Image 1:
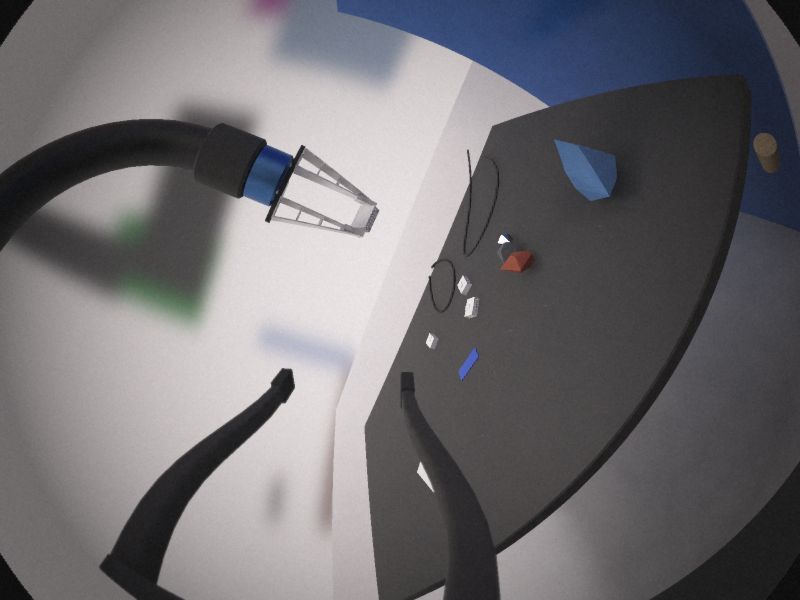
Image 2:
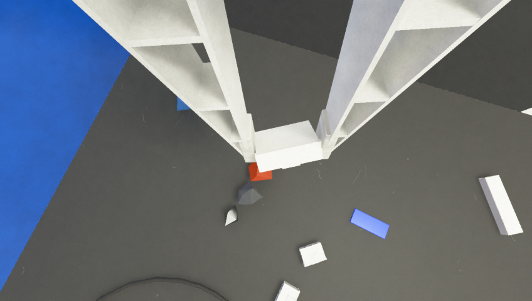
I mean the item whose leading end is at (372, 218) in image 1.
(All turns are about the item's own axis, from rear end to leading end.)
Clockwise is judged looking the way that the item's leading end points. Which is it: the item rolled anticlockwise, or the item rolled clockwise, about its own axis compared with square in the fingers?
anticlockwise

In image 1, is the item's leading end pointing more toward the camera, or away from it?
toward

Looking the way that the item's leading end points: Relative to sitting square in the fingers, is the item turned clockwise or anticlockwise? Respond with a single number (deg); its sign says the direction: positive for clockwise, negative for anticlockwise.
-8

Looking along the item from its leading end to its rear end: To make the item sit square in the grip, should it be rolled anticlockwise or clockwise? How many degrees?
8° anticlockwise

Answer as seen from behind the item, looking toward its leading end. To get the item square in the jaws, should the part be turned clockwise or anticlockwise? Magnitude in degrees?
8° clockwise
